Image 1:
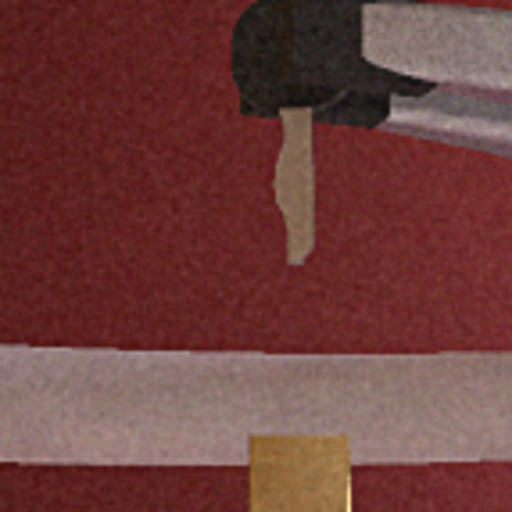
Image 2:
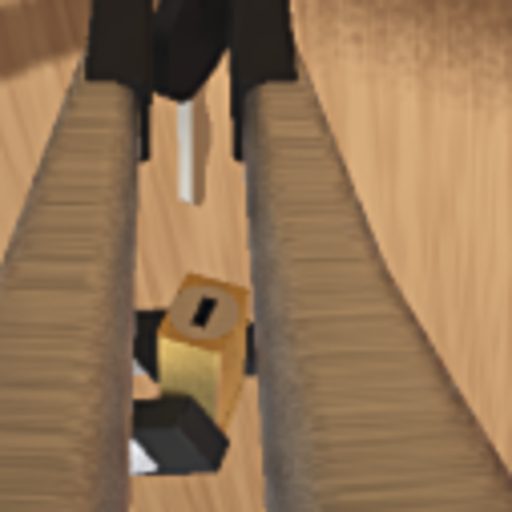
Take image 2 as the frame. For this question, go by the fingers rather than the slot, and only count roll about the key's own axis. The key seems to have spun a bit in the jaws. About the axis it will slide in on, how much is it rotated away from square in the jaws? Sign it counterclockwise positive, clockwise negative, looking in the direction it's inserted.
-28.9°

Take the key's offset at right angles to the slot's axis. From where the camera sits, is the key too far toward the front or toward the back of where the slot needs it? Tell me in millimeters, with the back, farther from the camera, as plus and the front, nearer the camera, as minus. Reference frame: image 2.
+1.3 mm

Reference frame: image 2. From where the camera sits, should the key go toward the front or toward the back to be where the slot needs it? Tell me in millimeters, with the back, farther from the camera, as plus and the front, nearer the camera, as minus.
-1.3 mm

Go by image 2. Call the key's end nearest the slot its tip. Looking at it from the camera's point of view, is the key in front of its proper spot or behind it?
behind

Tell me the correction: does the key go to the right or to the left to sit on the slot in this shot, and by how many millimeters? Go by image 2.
To the right, 1.8 millimeters
